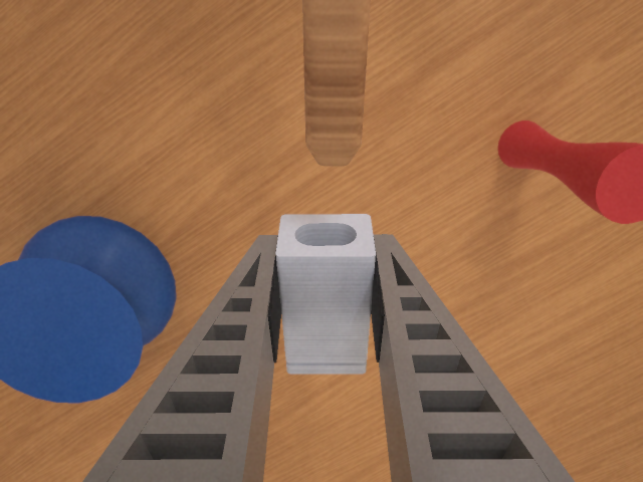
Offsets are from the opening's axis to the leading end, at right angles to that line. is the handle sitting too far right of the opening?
yes
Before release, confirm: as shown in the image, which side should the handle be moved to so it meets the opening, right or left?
Left
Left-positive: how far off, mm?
-1.6 mm
